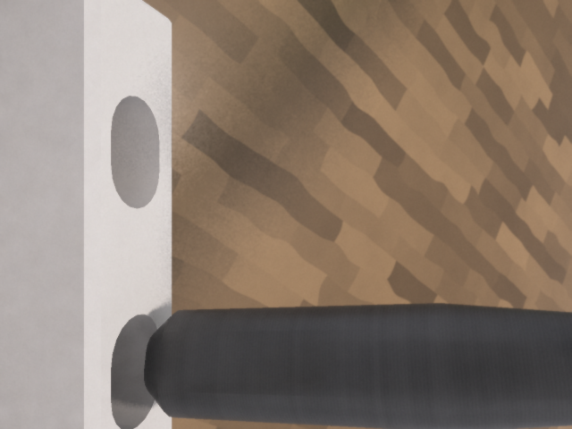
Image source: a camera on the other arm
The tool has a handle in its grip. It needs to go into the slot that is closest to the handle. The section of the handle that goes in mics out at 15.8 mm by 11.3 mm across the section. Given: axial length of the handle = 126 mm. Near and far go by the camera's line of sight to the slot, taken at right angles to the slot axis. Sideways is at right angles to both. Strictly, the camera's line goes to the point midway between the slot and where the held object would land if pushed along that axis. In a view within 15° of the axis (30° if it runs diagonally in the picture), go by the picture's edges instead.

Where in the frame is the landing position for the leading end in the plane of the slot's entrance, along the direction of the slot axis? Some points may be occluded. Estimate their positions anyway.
[147, 360]
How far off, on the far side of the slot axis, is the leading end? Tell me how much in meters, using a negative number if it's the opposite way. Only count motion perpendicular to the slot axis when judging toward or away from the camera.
0.0024
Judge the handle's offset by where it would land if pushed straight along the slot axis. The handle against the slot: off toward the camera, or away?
away
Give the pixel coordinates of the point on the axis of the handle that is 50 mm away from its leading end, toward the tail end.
[505, 365]
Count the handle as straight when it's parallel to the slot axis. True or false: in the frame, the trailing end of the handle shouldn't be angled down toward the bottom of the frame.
False
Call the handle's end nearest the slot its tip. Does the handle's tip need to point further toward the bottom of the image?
No
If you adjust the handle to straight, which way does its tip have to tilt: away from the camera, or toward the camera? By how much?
Toward the camera, 3 degrees
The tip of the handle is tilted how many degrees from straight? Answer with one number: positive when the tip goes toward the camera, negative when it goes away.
-3°
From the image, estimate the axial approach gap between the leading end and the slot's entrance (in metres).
0.0018 m
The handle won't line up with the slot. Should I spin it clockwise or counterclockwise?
Spin it 18° counterclockwise.
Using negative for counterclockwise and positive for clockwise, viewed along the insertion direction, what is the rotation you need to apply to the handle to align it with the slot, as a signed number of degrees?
-18°
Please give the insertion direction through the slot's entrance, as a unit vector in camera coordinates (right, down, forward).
[-0.96, 0.00, 0.29]
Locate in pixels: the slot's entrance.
[137, 370]
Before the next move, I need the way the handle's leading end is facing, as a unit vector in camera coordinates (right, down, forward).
[-0.94, 0.09, 0.32]
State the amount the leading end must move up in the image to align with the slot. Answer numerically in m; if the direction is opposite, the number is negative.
-0.0016
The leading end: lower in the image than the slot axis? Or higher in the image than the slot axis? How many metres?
higher, 0.0016 m
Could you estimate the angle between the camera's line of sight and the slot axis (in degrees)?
58°
